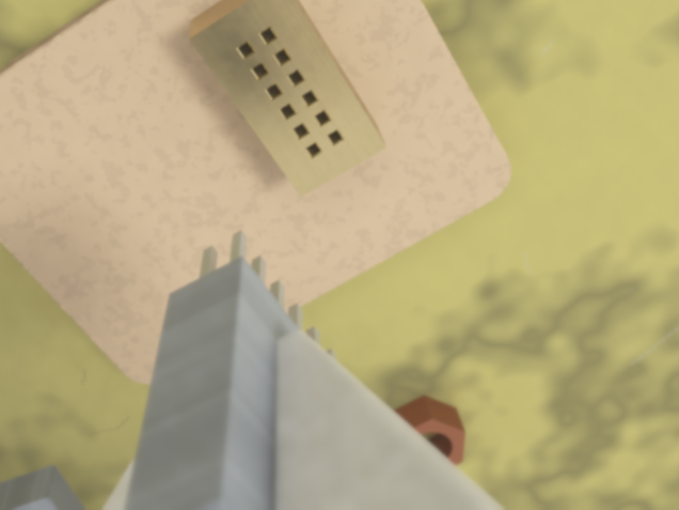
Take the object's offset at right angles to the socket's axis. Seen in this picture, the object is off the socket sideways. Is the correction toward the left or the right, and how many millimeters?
Toward the right, 6.3 mm
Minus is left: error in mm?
-6.3 mm
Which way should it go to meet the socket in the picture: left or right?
Right
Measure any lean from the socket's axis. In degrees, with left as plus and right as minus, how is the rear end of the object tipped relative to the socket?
+5°
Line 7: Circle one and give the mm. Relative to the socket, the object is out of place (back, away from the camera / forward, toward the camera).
Back, away from the camera, 8.7 mm
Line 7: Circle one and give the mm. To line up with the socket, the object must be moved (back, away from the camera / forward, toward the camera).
Forward, toward the camera, 8.7 mm
